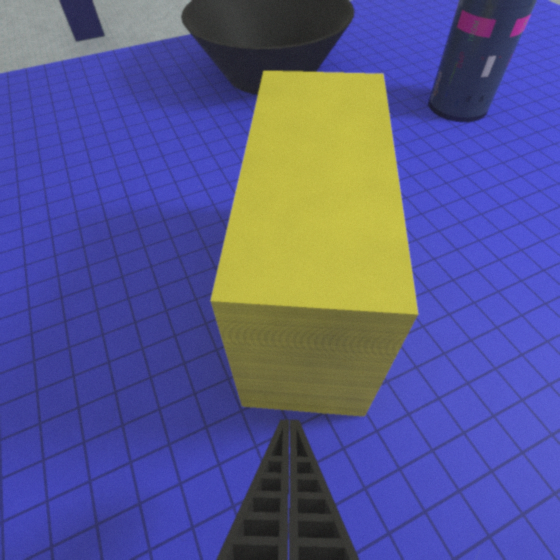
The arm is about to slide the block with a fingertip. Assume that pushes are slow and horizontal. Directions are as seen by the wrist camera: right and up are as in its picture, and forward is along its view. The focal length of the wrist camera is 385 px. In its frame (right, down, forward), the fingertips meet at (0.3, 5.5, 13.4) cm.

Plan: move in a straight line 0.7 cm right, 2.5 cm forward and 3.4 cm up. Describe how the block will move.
It slides along with almost no turn.

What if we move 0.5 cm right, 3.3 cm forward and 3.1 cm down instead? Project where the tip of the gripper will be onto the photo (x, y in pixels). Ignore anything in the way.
(298, 478)

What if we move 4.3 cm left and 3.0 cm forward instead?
(187, 409)

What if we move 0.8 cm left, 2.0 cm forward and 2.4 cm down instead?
(269, 477)

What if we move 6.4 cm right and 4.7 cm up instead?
(472, 304)

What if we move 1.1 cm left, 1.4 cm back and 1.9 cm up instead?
(257, 395)

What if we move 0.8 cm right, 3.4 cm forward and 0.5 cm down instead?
(306, 417)

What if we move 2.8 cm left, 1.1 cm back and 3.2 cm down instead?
(203, 552)
